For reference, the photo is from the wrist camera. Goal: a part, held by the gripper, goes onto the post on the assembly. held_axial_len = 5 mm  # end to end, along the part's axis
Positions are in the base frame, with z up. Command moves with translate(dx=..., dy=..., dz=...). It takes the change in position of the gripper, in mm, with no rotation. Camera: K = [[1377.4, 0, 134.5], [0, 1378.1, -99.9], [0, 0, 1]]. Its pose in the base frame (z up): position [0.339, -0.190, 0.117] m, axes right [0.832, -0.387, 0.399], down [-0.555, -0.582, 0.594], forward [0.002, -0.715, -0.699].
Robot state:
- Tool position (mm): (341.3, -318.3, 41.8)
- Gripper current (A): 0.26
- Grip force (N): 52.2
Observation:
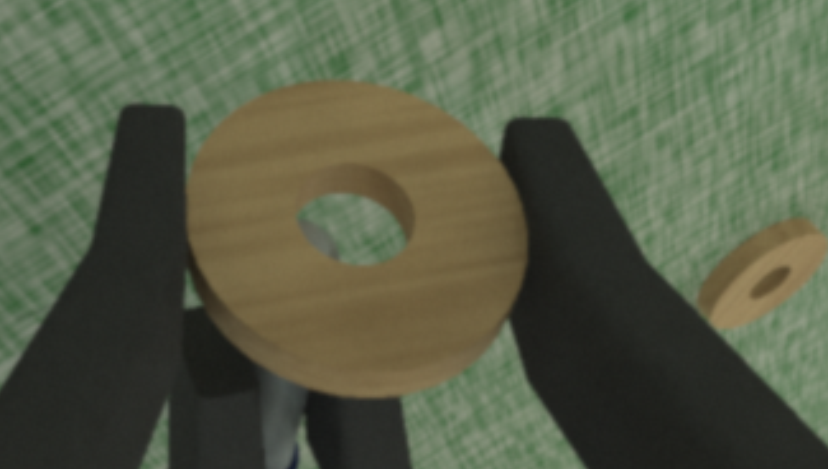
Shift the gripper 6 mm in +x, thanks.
translate(dx=6.0, dy=0.0, dz=0.0)
